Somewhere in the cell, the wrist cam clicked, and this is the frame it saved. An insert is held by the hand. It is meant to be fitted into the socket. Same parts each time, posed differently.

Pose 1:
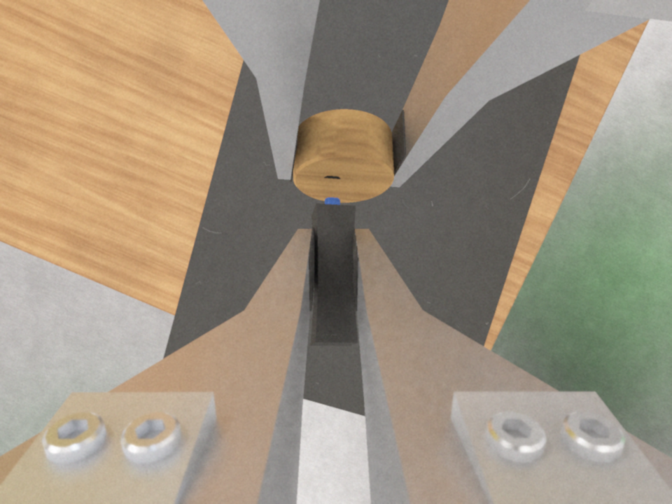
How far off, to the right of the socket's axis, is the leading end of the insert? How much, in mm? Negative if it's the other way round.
0.1
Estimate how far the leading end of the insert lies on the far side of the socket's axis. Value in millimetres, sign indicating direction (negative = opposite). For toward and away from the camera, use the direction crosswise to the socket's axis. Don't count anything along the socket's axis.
0.2
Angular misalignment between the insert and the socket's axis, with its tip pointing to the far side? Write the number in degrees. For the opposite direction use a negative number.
-4
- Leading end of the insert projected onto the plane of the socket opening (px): (332, 177)

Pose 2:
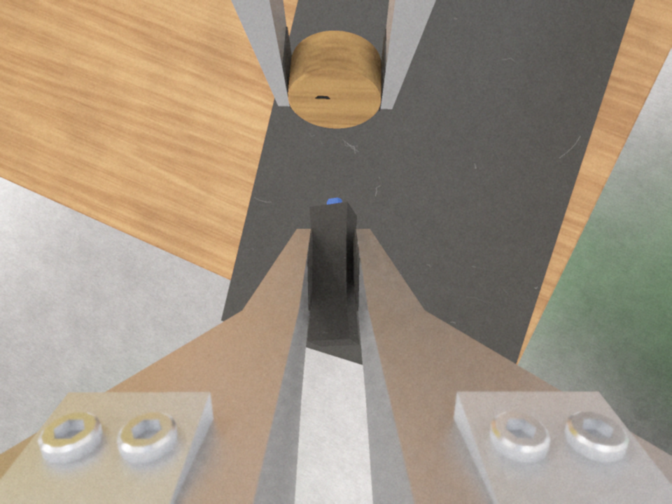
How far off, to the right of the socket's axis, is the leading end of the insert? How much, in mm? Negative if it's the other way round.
6.1
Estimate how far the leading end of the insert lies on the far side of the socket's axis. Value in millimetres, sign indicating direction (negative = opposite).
-2.4
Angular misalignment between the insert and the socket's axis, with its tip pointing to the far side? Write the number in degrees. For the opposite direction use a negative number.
0
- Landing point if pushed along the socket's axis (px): (338, 94)

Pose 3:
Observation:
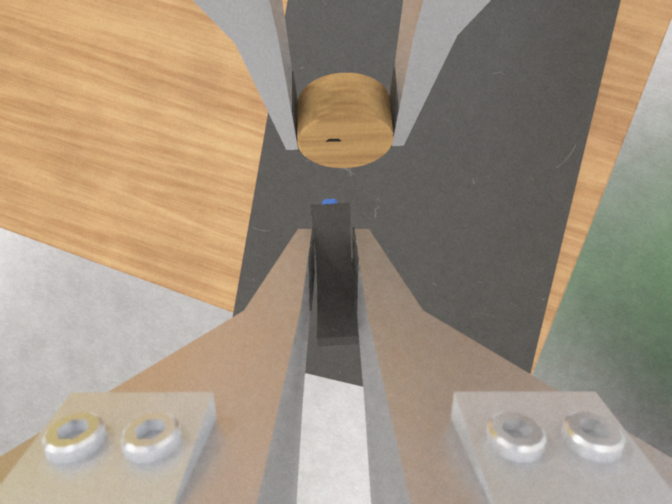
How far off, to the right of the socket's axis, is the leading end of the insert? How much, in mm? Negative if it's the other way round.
-2.2
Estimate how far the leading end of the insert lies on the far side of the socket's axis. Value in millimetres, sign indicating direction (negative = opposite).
-1.3
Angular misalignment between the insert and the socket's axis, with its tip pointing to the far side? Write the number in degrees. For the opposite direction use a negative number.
1
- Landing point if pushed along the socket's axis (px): (327, 138)

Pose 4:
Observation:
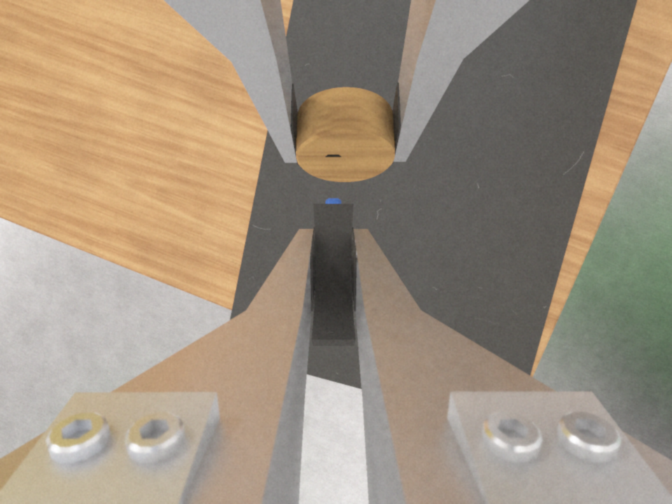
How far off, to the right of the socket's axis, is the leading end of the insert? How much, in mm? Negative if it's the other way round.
0.0
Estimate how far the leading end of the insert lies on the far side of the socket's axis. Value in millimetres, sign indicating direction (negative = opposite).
0.0
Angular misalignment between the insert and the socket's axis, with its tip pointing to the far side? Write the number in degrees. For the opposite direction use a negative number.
0
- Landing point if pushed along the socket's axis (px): (333, 155)

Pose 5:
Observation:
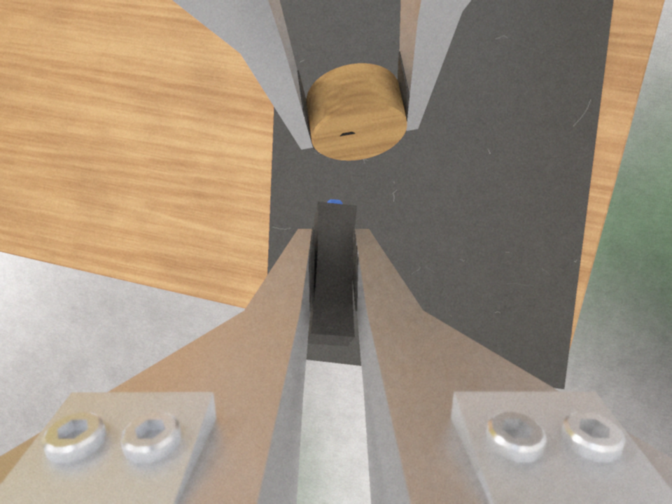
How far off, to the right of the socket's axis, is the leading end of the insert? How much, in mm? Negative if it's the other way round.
-8.2
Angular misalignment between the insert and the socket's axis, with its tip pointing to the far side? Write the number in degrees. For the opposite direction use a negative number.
6
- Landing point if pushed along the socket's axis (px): (325, 137)

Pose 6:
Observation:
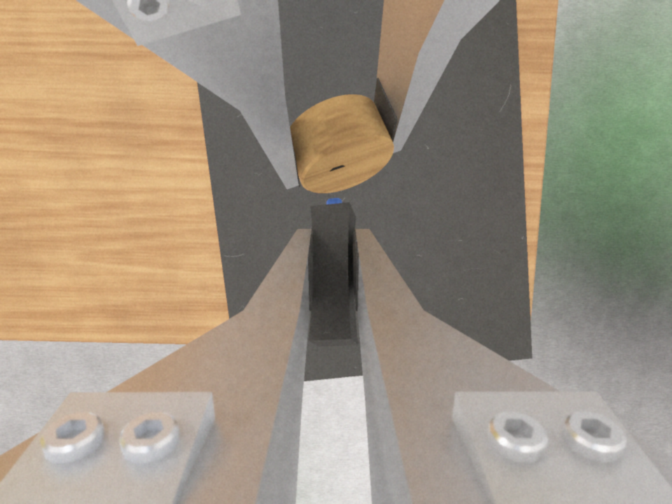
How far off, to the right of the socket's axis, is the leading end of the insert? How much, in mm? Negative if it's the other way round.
-5.3
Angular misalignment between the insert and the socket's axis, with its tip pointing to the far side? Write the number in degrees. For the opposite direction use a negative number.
5
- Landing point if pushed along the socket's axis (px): (323, 173)

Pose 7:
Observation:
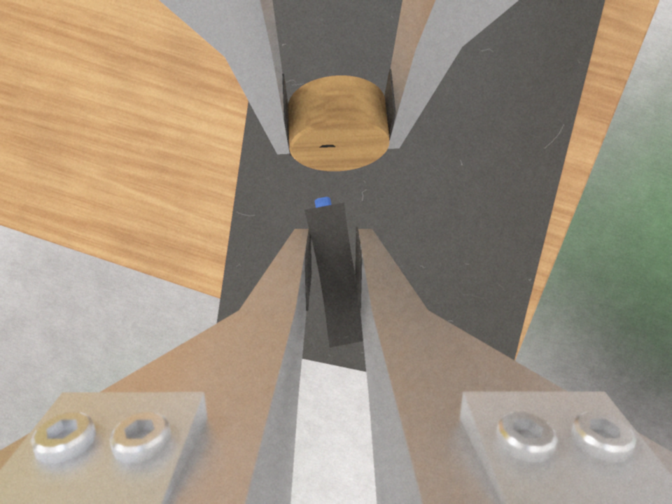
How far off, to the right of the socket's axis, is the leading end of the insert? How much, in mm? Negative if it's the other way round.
-3.0
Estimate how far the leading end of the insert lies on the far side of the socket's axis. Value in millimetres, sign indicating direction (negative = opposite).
-0.2
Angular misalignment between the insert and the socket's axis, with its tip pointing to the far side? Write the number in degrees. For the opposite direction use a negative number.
-6
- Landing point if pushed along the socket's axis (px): (319, 146)

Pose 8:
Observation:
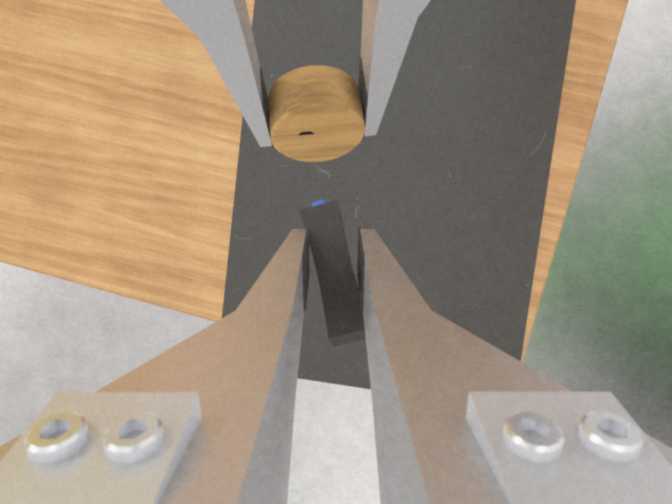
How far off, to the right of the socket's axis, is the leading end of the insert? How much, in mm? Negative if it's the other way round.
1.6
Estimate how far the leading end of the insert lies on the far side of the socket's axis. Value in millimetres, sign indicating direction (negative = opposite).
-0.4
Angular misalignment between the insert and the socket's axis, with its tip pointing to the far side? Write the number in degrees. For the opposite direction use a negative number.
3
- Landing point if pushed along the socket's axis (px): (310, 132)
